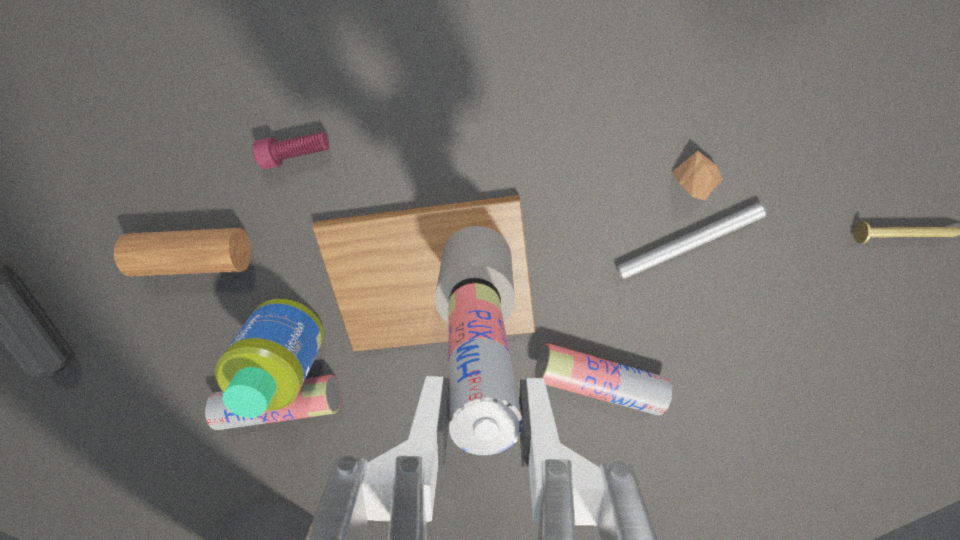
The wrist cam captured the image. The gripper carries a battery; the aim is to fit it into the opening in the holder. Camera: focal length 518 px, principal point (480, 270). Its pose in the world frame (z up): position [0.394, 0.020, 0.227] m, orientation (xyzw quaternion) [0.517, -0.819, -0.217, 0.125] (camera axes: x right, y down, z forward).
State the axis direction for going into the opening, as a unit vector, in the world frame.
[0.00, 0.00, -1.00]

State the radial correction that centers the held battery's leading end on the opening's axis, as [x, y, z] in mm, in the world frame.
[0.0, 0.0, 0.0]

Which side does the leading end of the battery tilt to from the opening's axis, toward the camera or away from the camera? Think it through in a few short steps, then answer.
Leading end at (474, 306)
50 mm back along its center line: (481, 383)
If it were straight, that would be at (470, 391)
The difference has a component of 7.9 px toward the camera
At about 2.4 px/mm, that's 7.9 / 2.4 = 3.3 mm
Its back end leans asin(3.3 / 50) = 4° that way, so its leading end points away from the camera
Answer: away

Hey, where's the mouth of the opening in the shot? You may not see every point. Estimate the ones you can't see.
(474, 300)

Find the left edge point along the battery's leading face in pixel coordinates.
(448, 305)

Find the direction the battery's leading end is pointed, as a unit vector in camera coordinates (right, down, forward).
[-0.06, -0.43, 0.90]

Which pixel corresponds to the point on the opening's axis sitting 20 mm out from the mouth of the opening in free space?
(473, 328)

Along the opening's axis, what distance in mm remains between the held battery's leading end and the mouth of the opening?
4.5 mm

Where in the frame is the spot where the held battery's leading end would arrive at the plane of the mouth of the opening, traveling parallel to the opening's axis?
(474, 300)
